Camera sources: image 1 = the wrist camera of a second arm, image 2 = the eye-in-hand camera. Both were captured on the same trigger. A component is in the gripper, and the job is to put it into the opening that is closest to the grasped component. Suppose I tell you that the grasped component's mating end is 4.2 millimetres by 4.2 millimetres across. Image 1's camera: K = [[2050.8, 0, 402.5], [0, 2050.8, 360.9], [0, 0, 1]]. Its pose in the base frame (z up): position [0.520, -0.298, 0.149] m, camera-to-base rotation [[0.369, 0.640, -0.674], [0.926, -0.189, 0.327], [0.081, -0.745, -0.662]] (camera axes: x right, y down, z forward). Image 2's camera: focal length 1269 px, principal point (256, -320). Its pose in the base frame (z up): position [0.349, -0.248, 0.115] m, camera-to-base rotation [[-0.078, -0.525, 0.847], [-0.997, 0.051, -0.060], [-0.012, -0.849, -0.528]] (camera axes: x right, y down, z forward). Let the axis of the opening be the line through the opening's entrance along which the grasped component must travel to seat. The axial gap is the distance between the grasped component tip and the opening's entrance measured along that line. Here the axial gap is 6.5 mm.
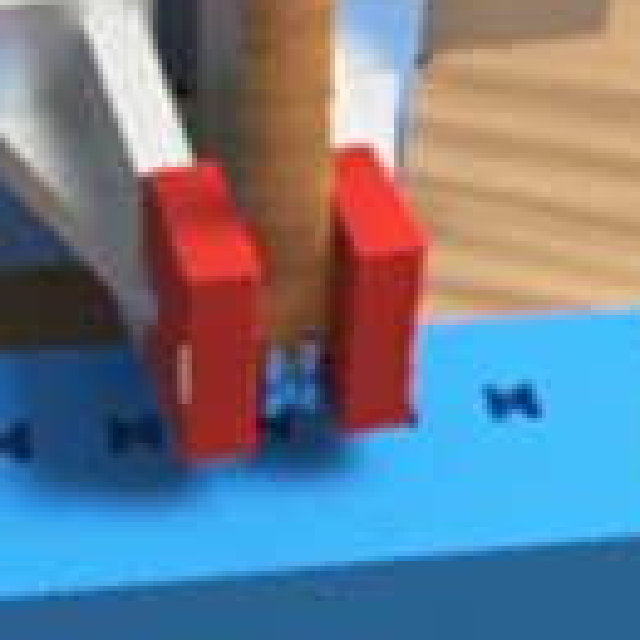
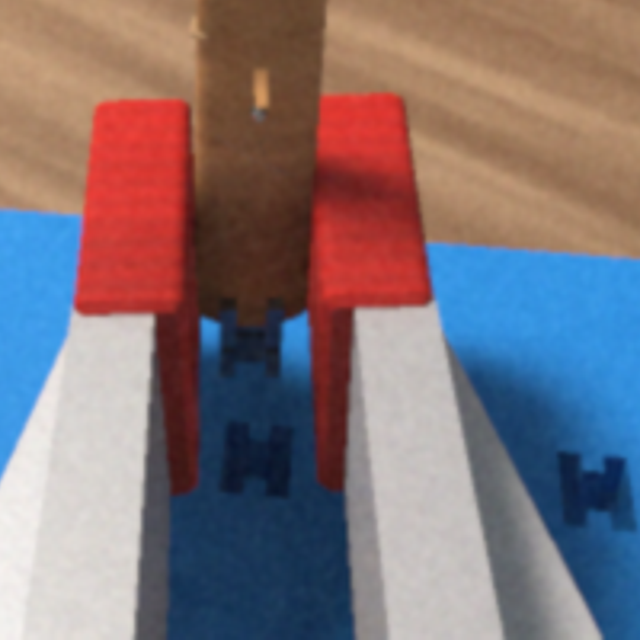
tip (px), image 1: (283, 397)
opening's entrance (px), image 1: (264, 422)
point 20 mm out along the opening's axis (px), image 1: (272, 248)
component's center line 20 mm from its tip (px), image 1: (285, 215)
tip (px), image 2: (248, 349)
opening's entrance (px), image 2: (257, 458)
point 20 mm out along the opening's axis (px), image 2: (253, 286)
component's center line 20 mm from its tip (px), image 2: (255, 160)
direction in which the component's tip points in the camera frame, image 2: [-0.02, 0.85, 0.52]
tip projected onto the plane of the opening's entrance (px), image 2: (250, 401)
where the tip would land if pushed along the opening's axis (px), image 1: (280, 451)
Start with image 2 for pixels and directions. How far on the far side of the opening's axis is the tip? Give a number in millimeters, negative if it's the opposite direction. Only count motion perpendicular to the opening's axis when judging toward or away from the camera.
+3.9
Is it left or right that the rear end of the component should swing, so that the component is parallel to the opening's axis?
left
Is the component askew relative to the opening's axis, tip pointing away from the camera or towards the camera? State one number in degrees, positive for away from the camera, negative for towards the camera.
0
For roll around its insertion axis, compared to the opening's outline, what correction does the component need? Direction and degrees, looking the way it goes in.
Clockwise 7°
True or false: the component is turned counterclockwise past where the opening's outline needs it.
True
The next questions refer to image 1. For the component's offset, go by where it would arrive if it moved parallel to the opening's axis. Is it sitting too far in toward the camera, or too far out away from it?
Too far in toward the camera
